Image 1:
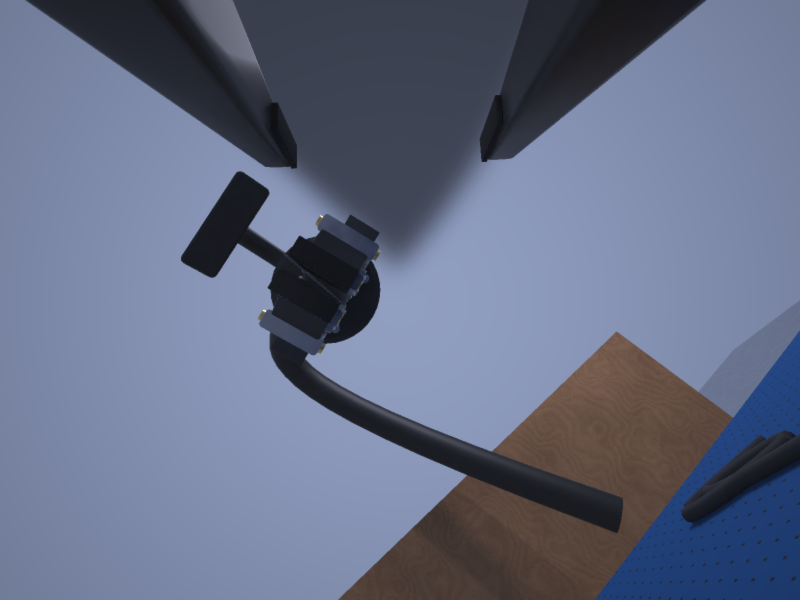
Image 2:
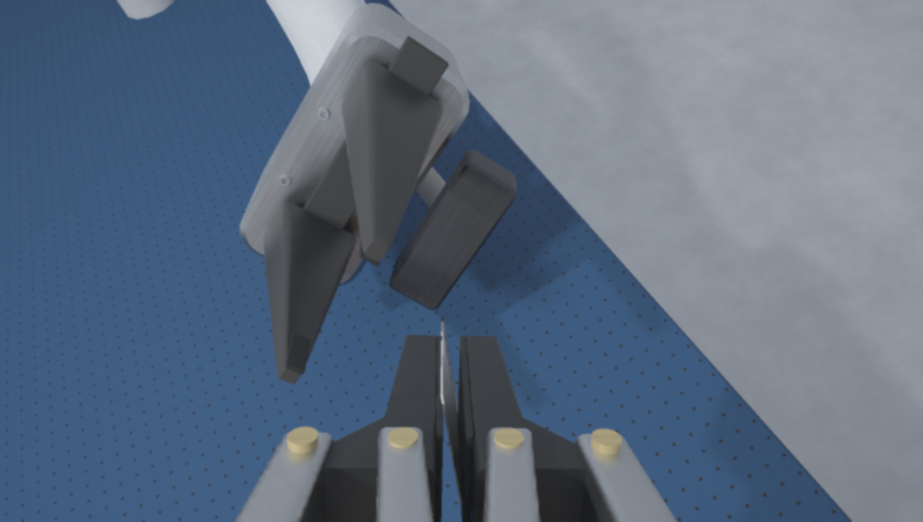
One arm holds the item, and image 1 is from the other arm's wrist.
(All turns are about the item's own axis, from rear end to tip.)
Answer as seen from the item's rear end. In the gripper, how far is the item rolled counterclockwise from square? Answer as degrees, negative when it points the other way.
10

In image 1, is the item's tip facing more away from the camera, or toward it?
Toward
